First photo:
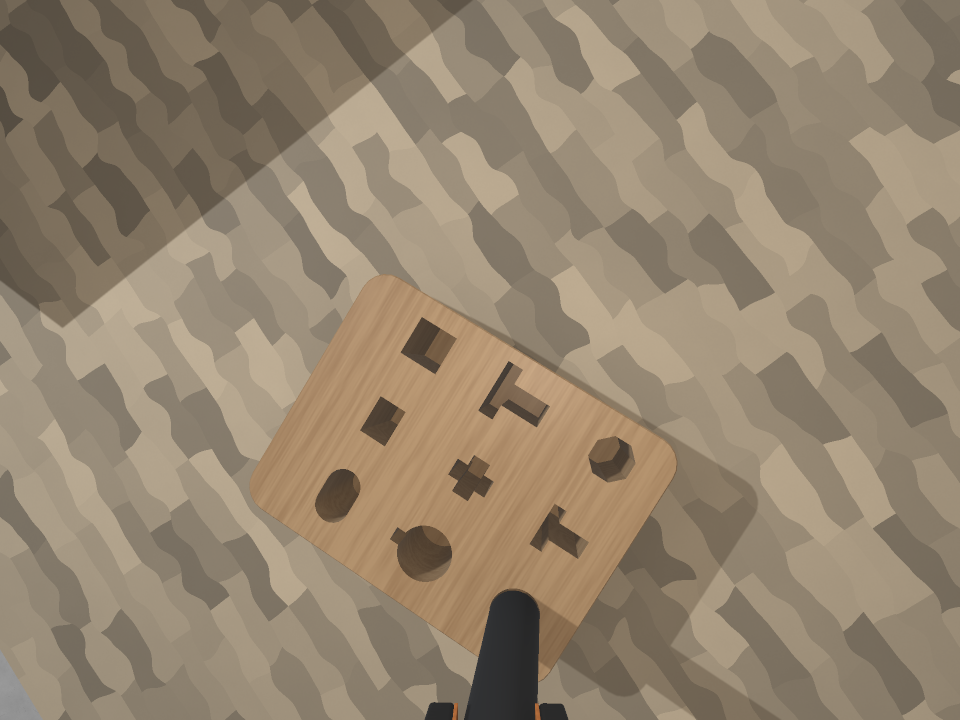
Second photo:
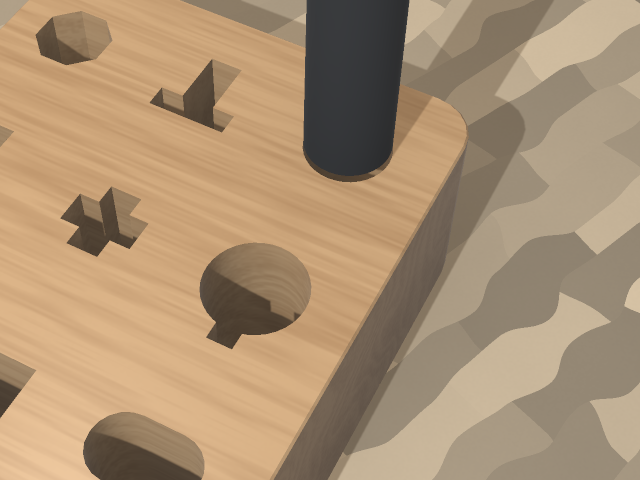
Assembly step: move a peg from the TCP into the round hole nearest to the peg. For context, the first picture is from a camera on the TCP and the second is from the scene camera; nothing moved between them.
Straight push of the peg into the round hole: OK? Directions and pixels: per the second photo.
Yes. It's lined up and straight, so push it straight in.
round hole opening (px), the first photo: (514, 613)
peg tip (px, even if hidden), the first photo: (514, 613)
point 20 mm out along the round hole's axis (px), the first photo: (511, 638)
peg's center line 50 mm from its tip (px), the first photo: (505, 686)
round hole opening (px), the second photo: (348, 147)
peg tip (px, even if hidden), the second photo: (347, 146)
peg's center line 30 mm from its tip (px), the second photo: (354, 45)
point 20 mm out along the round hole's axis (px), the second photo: (352, 81)
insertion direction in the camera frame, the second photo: [-0.03, 0.59, 0.80]
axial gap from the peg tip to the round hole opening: 0.2 mm
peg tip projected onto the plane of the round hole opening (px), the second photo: (347, 147)
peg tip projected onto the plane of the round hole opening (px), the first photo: (514, 613)
